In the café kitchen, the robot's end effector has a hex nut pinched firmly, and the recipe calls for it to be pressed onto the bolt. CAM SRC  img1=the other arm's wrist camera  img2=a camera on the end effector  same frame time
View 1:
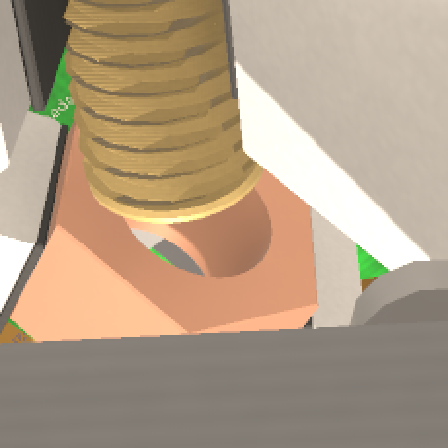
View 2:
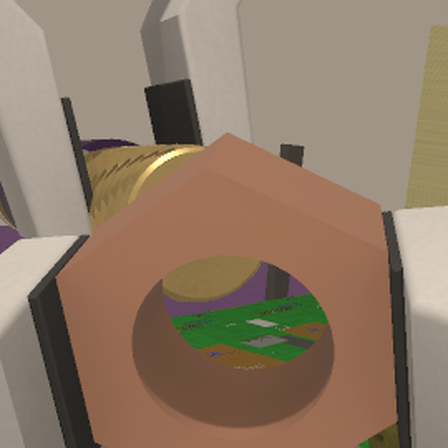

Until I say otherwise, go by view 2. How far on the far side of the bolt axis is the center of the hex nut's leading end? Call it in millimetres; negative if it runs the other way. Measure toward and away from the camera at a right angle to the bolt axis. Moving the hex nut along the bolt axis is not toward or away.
+3.9

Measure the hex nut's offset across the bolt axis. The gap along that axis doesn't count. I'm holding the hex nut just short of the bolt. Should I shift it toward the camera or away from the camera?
I should shift it toward the camera.

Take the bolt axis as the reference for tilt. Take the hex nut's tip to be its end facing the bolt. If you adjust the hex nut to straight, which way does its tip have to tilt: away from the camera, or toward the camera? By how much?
Toward the camera, 23 degrees

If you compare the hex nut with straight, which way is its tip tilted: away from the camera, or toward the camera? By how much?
Away from the camera, 23 degrees

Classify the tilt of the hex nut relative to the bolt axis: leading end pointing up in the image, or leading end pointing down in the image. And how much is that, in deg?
20° up

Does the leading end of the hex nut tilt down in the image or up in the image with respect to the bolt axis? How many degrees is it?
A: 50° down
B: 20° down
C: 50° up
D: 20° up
D

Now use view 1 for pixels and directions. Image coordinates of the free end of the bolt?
[177, 170]

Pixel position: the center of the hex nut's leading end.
[195, 205]

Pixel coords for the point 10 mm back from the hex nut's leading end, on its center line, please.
[163, 257]

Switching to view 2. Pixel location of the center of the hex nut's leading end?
[248, 291]

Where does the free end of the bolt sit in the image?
[202, 226]

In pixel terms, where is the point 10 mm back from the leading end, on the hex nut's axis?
[240, 324]

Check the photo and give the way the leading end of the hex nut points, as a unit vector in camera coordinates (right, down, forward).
[0.01, -0.45, 0.89]

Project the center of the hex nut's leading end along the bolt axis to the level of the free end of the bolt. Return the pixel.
[217, 280]

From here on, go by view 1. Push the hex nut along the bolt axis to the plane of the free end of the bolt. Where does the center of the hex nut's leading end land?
[186, 133]

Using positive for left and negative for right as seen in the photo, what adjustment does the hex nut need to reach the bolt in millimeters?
+1.5 mm

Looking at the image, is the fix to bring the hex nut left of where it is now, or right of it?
The fix is to bring it left.

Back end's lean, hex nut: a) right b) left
b

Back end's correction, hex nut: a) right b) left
a
